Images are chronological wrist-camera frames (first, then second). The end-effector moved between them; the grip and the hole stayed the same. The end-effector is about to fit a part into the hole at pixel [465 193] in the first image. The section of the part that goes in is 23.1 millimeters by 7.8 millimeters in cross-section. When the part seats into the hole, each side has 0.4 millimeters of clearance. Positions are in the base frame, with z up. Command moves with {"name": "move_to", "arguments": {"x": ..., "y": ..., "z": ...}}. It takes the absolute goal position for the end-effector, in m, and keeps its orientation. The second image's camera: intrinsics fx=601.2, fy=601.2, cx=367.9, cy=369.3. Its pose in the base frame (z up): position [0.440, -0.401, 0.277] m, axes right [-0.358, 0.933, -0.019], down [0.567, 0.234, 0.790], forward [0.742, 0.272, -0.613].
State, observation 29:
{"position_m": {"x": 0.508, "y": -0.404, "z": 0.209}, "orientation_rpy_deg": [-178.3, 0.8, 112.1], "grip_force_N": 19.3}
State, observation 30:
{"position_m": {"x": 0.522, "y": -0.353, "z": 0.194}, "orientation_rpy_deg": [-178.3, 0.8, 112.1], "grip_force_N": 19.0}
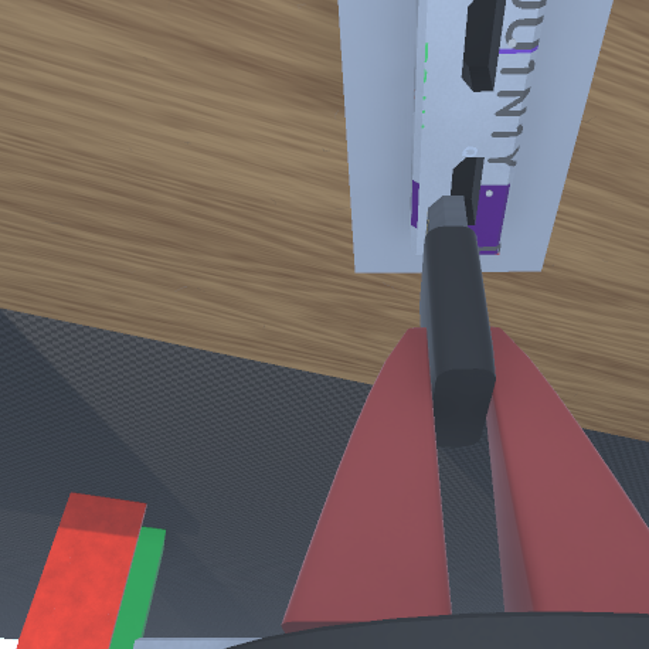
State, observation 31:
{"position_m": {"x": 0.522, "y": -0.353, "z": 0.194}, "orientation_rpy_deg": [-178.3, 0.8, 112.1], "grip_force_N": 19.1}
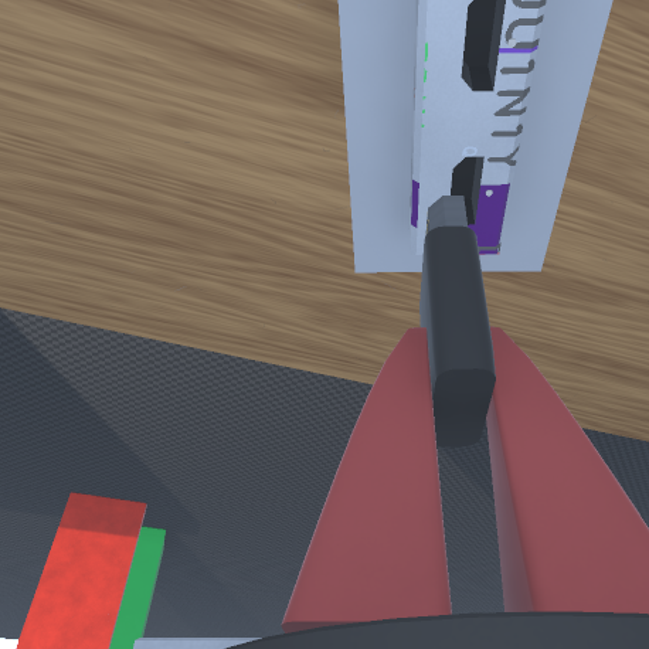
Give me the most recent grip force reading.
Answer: 19.1 N
